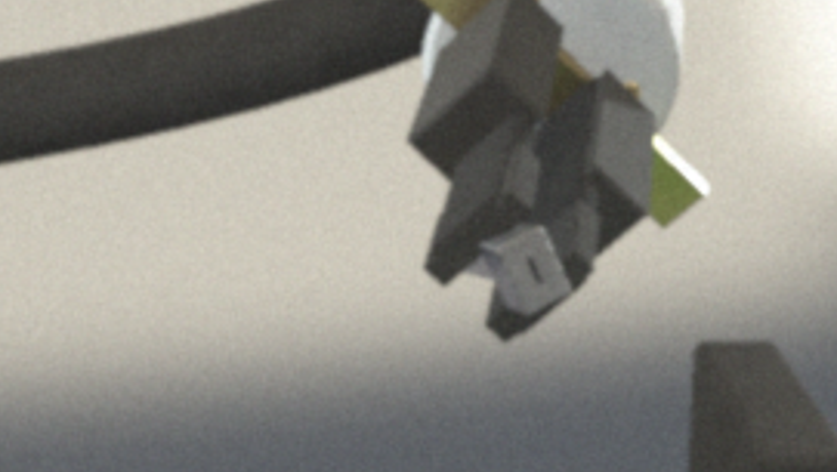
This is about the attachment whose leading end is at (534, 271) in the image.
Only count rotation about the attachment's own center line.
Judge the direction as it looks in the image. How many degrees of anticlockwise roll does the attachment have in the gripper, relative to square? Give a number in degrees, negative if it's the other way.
-22
